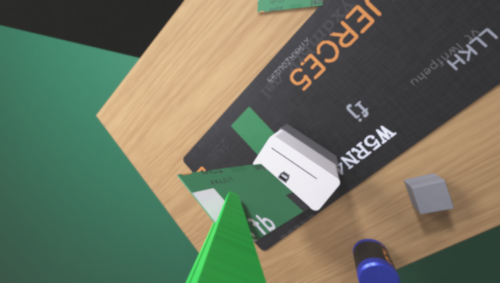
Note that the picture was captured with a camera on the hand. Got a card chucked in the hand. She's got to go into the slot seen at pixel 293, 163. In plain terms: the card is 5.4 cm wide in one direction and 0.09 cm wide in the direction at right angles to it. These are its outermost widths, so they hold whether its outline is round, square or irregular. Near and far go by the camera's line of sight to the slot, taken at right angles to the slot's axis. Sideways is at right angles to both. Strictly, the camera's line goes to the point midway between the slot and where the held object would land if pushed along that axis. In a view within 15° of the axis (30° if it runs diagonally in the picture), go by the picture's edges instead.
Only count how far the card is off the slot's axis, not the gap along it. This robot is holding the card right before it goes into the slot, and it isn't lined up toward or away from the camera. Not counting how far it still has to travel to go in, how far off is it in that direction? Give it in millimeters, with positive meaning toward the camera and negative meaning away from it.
-6 mm
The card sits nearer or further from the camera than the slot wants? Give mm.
Further, 6 mm.
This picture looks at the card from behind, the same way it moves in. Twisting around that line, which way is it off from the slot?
Counterclockwise.
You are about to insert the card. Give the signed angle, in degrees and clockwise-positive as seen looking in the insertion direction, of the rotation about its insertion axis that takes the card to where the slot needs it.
+2.0°
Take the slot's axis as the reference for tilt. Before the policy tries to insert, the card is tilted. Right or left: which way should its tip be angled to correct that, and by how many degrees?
Left, 21.0 degrees
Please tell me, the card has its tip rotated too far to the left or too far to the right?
Too far to the right.
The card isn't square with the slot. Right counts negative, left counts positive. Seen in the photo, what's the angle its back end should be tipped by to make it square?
-21.0°
